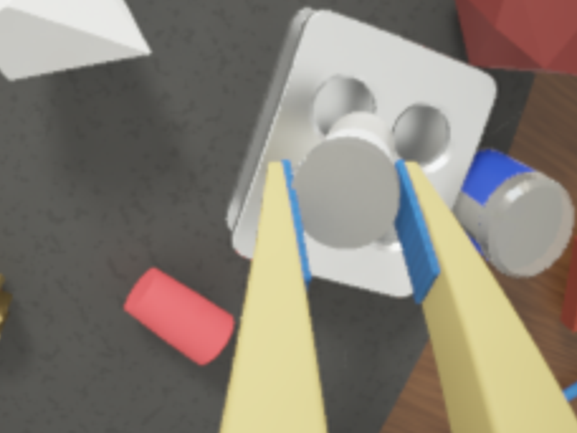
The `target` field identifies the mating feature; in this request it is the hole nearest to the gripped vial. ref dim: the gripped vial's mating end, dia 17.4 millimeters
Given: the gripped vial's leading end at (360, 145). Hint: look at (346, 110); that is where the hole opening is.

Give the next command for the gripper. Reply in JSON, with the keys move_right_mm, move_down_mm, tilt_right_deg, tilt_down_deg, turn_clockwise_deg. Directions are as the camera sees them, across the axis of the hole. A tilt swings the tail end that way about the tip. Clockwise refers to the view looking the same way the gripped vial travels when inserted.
{"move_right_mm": 5.0, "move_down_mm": -3.3, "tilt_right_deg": 21, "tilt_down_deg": 0, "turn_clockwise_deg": 0}
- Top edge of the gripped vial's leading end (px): (362, 115)
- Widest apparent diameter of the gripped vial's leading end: 61 px
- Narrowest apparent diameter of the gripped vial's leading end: 59 px
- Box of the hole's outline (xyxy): [314, 77, 378, 143]
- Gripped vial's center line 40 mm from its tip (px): (346, 191)
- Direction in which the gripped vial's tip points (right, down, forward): [0.37, -0.24, 0.90]
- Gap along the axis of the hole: 31 mm
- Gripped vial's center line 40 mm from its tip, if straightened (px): (420, 193)
